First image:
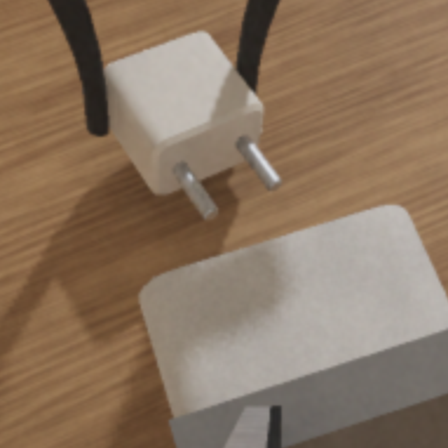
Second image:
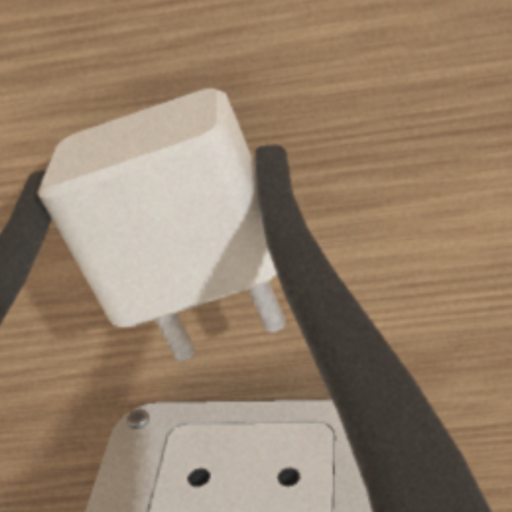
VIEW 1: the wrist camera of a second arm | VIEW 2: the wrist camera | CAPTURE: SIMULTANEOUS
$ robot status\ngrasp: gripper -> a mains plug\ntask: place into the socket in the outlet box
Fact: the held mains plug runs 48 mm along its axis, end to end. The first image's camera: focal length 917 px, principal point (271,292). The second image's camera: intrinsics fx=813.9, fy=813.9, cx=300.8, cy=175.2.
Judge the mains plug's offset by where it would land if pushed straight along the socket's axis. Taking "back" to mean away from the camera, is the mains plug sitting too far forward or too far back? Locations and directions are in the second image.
too far back
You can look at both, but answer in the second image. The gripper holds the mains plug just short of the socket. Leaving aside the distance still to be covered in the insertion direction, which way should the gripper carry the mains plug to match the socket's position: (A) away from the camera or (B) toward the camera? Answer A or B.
B
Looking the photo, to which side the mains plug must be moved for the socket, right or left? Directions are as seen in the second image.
Left
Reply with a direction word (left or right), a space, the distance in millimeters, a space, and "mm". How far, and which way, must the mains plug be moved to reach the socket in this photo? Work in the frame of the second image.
left 2 mm
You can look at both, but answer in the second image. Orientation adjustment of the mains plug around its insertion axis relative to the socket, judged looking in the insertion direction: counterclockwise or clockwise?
clockwise
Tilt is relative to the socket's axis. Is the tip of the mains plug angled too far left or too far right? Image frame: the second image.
Too far right
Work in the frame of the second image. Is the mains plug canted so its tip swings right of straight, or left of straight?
Right
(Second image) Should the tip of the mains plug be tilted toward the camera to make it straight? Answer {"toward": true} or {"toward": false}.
{"toward": false}
